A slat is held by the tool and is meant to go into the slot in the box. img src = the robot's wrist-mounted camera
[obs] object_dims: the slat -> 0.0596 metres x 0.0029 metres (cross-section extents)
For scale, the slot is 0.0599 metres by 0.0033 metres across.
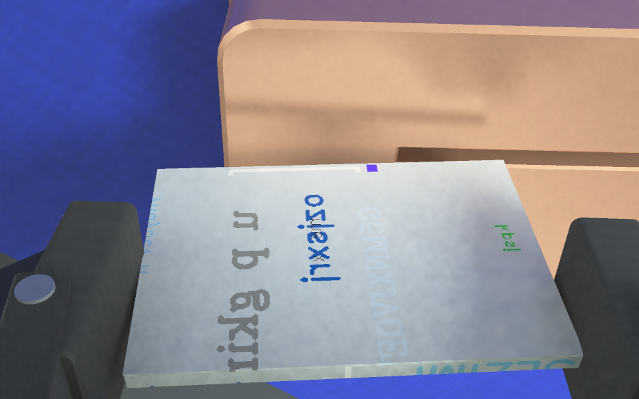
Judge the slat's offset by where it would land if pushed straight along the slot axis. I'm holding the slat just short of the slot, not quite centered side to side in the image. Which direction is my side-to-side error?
Leftward.

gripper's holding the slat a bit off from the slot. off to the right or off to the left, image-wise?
to the left

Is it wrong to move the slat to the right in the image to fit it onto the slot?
No

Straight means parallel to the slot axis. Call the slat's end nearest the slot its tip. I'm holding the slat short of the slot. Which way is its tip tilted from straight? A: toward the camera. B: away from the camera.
A

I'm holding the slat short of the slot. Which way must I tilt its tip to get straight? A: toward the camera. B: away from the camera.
B

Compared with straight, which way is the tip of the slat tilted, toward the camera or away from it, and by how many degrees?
Toward the camera, 4.3°

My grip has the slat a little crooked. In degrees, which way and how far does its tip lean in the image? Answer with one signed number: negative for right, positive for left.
2.7°

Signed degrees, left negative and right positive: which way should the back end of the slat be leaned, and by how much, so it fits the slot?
-2.7°

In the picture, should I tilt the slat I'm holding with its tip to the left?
No

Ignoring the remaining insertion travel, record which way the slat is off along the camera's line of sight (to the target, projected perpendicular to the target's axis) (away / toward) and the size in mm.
Toward, 17.0 mm

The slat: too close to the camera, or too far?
Too close
